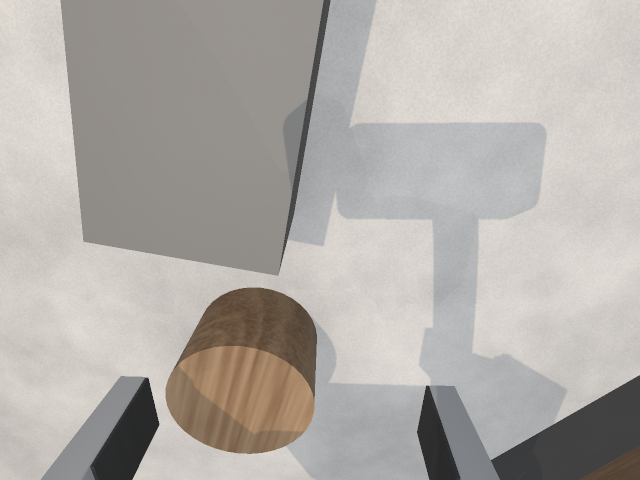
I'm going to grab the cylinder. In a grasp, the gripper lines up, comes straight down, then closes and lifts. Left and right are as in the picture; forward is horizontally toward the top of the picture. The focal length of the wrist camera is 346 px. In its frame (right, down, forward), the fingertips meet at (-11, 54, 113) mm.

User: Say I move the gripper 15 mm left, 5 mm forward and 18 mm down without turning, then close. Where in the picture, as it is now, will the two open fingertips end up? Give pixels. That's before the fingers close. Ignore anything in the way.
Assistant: (132, 349) and (368, 356)

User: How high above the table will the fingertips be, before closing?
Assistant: 31 mm

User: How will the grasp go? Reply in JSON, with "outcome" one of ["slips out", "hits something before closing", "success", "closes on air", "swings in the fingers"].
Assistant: {"outcome": "success"}

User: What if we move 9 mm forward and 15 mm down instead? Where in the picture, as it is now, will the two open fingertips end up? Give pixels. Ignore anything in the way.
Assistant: (167, 348) and (414, 355)
